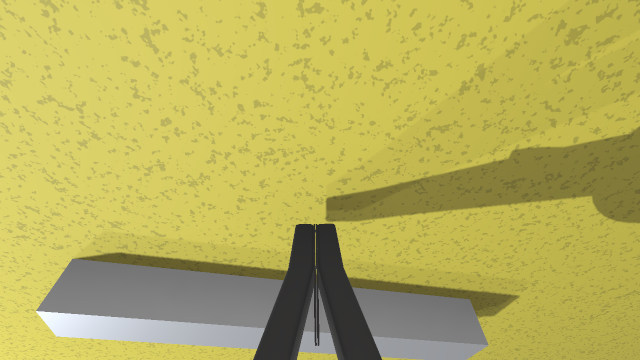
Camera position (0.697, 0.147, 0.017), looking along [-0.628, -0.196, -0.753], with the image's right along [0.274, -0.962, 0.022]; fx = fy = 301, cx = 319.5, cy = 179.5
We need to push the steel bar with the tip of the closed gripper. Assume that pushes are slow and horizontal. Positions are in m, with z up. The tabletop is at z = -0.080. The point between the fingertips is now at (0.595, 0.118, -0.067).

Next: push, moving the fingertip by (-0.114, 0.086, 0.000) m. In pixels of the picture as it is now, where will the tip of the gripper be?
(134, 326)

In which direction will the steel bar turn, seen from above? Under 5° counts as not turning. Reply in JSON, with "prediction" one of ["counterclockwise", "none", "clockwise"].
{"prediction": "counterclockwise"}

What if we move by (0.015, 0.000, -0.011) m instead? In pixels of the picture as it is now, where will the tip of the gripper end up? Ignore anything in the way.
(324, 196)

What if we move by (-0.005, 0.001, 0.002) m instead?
(310, 247)

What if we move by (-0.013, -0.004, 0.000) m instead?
(315, 254)

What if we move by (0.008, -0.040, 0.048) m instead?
(439, 357)

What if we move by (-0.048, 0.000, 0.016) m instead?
(290, 319)
